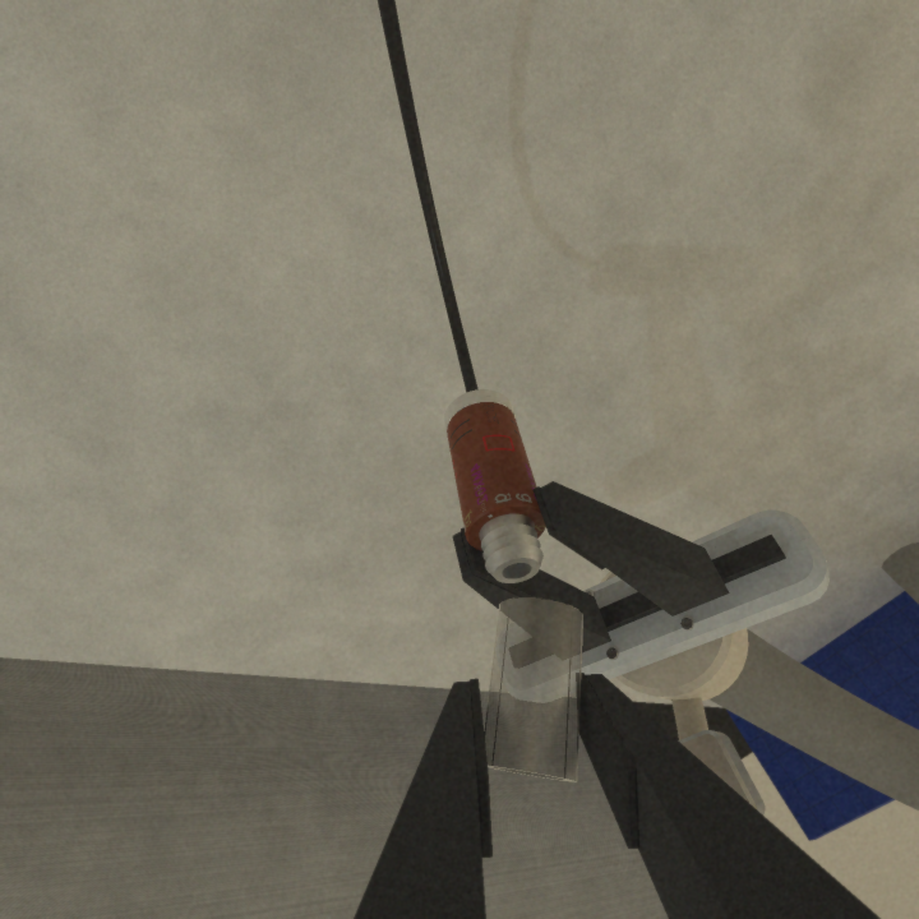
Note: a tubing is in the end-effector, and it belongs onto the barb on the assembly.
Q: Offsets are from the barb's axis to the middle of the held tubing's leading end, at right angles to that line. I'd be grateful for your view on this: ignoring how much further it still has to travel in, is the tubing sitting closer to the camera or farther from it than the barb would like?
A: farther
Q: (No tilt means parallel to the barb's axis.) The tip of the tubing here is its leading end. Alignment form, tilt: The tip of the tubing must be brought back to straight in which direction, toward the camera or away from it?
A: The tip must be brought back 8° away from the camera.
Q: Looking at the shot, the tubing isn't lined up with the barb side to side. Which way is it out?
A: Right
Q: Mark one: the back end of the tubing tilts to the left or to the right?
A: left
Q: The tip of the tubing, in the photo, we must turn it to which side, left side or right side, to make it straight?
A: left
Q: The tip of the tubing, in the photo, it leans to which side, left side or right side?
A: right
